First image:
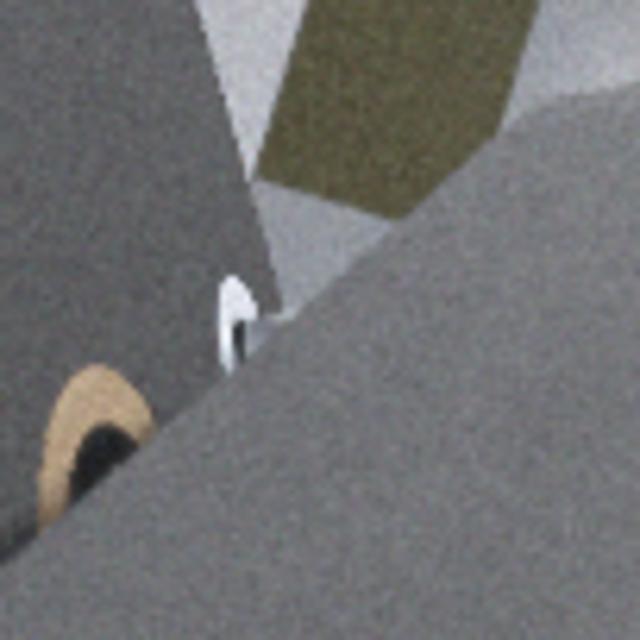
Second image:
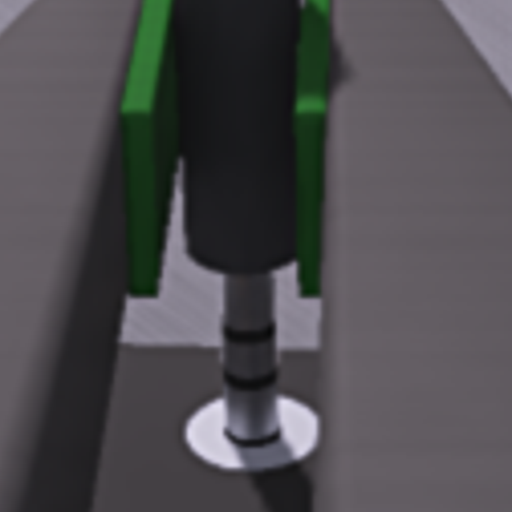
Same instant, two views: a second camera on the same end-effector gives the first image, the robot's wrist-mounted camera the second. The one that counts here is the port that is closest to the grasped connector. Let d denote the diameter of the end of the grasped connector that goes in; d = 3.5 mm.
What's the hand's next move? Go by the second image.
It's lined up and straight, so guide it straight in.
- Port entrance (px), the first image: [242, 349]
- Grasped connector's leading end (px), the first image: [245, 348]
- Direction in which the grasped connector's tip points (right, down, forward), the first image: [-0.98, 0.16, 0.09]
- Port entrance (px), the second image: [253, 431]
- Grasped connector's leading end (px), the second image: [252, 429]
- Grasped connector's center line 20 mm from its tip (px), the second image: [242, 159]
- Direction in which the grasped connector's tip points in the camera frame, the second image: [0.01, 0.90, 0.43]
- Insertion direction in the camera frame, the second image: [0.00, 0.92, 0.40]
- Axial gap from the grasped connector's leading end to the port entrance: 0.2 mm
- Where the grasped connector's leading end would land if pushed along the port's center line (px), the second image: [252, 432]
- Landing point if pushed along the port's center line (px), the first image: [242, 349]
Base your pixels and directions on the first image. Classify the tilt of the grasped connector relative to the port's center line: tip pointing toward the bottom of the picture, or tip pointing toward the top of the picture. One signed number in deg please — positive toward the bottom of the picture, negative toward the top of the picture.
-0.3
